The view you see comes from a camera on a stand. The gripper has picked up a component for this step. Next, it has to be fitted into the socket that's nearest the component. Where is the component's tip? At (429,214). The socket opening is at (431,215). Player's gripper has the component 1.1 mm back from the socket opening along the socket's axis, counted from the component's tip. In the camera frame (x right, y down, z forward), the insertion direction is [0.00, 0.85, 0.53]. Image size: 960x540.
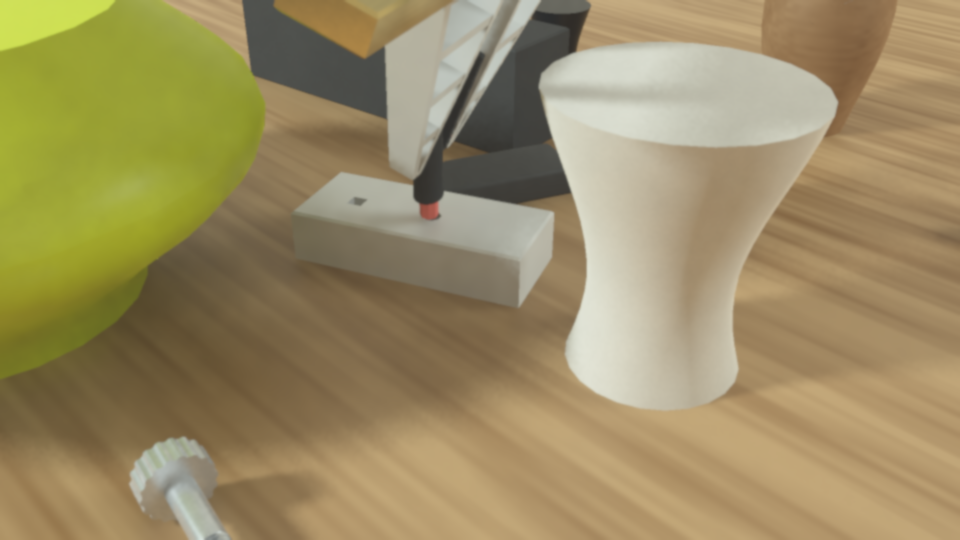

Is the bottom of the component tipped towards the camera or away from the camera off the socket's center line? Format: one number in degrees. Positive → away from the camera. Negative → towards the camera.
12
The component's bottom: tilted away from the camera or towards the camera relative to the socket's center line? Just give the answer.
Away
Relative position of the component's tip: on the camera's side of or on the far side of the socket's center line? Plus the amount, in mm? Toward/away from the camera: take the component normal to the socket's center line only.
Camera's side, 1.2 mm
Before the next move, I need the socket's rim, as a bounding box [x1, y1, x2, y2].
[421, 211, 441, 220]
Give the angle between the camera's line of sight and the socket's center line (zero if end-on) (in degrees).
62°
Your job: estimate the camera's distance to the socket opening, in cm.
20.2 cm
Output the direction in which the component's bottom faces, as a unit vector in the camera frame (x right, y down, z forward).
[-0.01, 0.73, 0.69]
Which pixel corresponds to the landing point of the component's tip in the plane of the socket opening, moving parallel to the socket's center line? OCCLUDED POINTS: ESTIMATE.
(429,218)
